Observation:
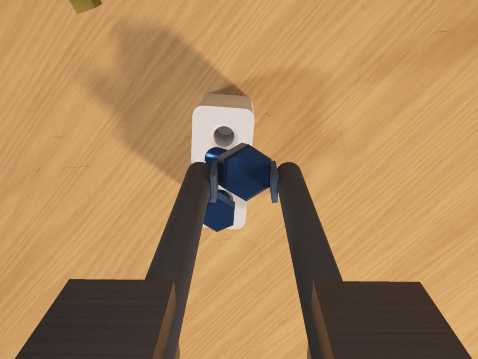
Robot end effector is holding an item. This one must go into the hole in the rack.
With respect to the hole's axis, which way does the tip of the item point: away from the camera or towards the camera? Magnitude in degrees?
Away, 16 deg

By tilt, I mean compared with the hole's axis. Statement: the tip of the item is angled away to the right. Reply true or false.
false

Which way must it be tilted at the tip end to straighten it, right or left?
right

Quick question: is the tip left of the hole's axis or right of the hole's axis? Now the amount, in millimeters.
Left, 2 mm

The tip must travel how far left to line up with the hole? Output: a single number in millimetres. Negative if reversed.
-2
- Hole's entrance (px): (223, 137)
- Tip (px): (215, 158)
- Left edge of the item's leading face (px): (204, 156)
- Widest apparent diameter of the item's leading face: 23 px
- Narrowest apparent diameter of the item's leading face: 22 px
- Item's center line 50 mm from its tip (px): (247, 173)
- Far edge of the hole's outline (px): (221, 147)
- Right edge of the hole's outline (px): (234, 139)
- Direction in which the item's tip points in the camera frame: [-0.29, -0.16, 0.94]
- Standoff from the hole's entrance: 37 mm
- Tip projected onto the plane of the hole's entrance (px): (220, 137)
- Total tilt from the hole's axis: 22 deg
